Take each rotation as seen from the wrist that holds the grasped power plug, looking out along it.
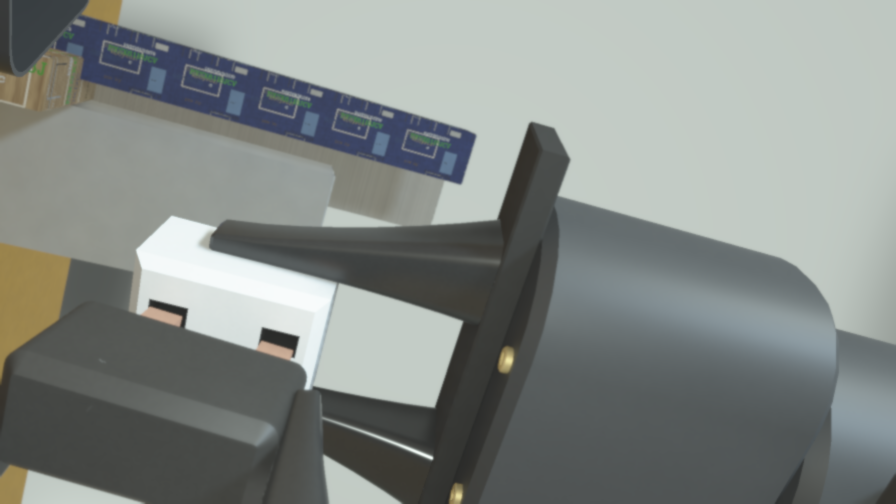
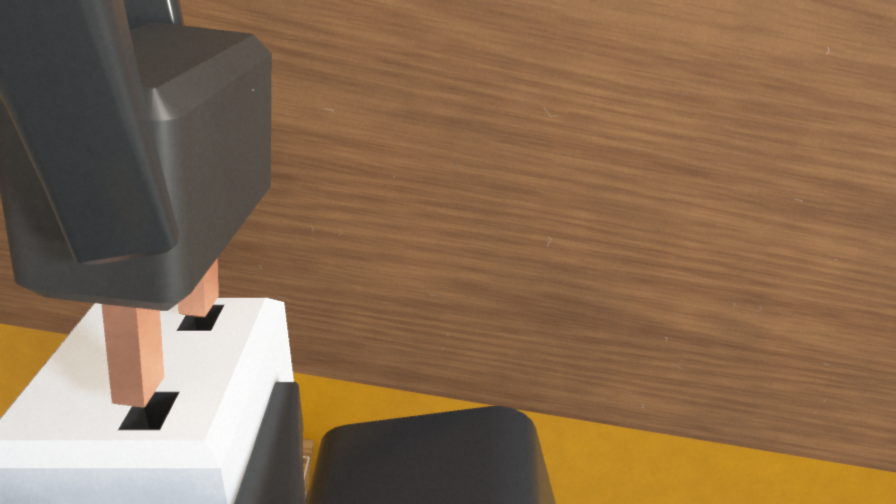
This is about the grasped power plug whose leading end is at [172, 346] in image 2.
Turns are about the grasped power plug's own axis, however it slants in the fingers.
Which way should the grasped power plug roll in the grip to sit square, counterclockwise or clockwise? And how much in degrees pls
counterclockwise, 16°
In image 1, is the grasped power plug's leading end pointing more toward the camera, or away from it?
away
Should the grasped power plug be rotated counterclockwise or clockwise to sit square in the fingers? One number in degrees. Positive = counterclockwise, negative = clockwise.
16
